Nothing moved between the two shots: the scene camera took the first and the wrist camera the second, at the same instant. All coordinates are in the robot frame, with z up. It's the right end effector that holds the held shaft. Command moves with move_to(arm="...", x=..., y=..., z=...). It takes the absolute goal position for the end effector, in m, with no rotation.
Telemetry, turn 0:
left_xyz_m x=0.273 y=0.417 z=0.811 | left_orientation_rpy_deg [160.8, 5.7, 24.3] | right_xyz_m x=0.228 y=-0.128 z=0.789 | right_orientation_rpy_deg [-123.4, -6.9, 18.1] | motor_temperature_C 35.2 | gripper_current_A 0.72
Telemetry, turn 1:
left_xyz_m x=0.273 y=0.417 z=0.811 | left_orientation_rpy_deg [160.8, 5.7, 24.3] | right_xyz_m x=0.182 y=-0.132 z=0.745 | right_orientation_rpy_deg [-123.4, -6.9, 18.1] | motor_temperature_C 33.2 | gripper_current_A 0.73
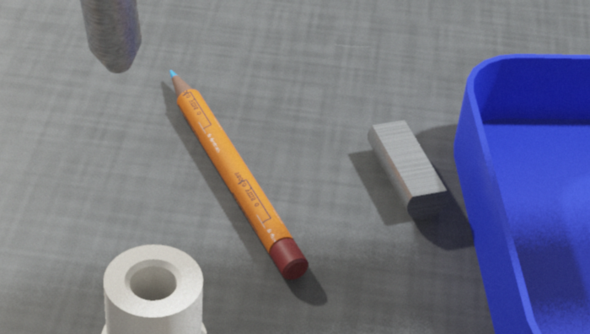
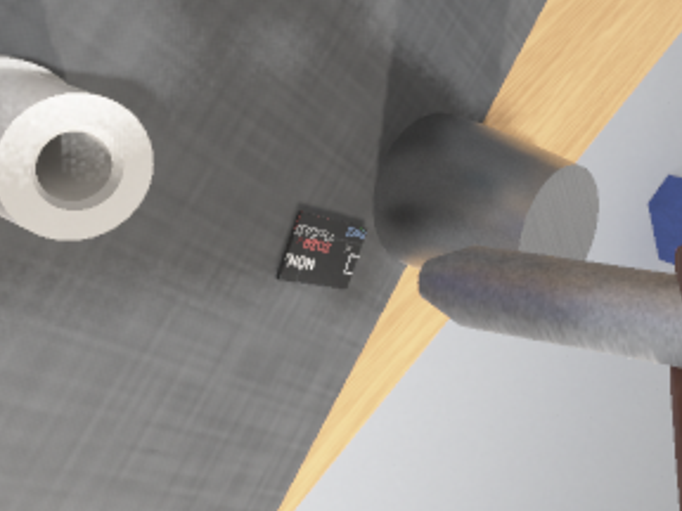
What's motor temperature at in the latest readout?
33.2 C

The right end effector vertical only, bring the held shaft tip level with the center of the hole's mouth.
move_to(arm="right", x=0.182, y=-0.132, z=0.655)

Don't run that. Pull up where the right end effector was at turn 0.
x=0.228 y=-0.128 z=0.789
